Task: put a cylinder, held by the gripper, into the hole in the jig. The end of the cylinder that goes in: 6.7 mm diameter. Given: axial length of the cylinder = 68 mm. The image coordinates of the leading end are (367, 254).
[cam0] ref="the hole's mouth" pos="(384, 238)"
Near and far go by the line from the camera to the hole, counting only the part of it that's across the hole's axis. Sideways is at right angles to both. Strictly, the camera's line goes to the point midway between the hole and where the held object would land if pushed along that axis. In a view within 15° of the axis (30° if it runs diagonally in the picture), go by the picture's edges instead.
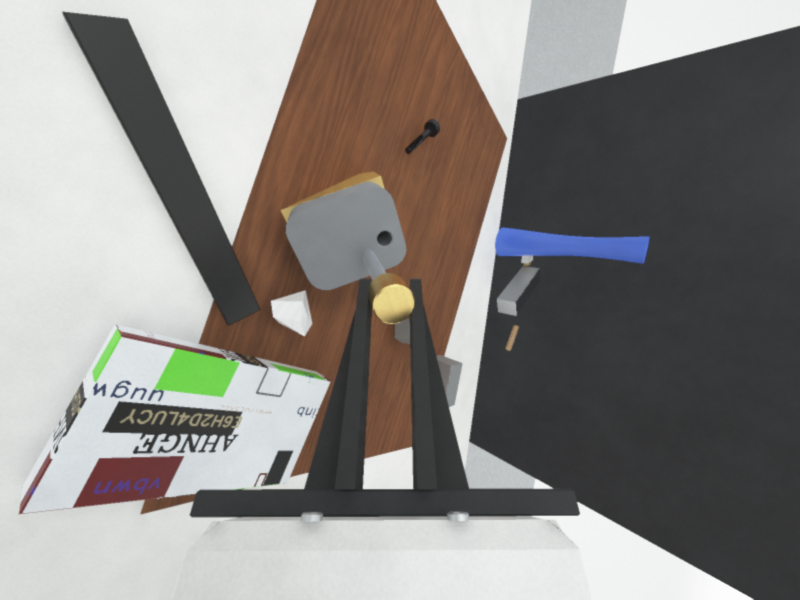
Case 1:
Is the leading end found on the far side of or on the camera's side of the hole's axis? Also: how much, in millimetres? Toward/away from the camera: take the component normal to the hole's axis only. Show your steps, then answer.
Leading end at (367, 254), hole at (384, 238)
Gap along the axis ≈ 2.1 mm
Pushed straight in, it lands at (367, 253)
Its miss has a component of 3.3 px away from the camera
Scale that way ≈ 1.72 px/mm
Offset = 3.3 / 1.72 = 1.9 mm
So: Far side, 1.9 mm
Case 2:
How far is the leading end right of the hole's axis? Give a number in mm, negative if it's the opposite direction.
-12.4
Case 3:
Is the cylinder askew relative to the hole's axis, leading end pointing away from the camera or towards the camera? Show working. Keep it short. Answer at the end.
If it were straight, the cylinder would be seen about 22° from end-on
It's seen about 17° from end-on
Its rear end leans 22 - 17 = 5° towards the camera, so its leading end points away from the camera
So: Away
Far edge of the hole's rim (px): (388, 245)
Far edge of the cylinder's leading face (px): (370, 259)
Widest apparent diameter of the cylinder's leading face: 12 px
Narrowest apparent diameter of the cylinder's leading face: 12 px
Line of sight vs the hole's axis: 21°
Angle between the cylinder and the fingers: 36°
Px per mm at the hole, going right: 1.8
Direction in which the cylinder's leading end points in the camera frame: [-0.23, -0.39, 0.89]
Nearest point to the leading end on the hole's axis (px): (385, 240)
